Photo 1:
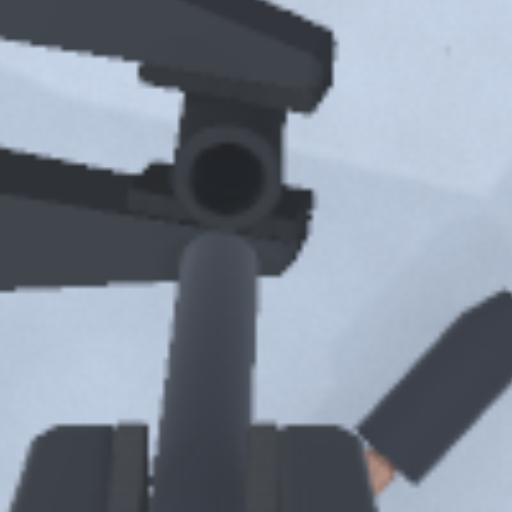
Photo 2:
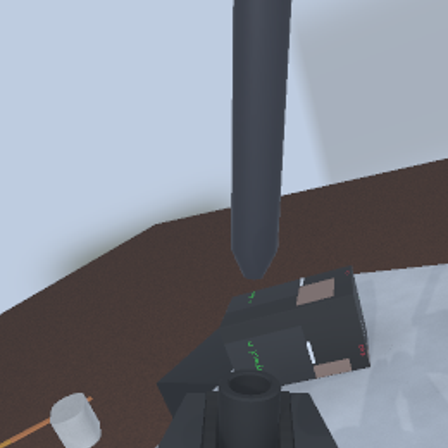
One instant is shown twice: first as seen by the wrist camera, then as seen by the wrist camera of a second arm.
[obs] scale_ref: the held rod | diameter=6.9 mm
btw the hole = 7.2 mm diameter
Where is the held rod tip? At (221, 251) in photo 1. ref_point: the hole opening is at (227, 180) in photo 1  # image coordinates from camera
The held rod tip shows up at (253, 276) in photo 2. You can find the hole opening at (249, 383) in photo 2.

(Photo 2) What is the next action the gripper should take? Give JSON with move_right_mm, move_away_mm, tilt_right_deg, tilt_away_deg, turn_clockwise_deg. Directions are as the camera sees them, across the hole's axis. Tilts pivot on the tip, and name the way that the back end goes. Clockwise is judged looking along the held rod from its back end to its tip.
{"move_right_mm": 0.0, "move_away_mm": 0.0, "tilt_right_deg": 0, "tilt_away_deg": 0, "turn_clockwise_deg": 0}

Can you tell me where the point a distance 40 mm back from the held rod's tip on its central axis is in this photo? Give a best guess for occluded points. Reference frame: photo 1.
(203, 450)

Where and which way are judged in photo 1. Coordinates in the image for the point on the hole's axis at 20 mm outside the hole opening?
(220, 257)

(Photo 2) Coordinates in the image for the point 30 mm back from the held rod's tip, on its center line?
(261, 35)

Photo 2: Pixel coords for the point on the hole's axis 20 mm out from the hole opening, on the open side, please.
(253, 267)

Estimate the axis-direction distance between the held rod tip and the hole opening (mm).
19 mm

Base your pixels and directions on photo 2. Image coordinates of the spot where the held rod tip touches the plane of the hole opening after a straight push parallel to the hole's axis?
(249, 383)

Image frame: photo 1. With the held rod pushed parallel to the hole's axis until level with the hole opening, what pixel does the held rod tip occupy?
(227, 180)
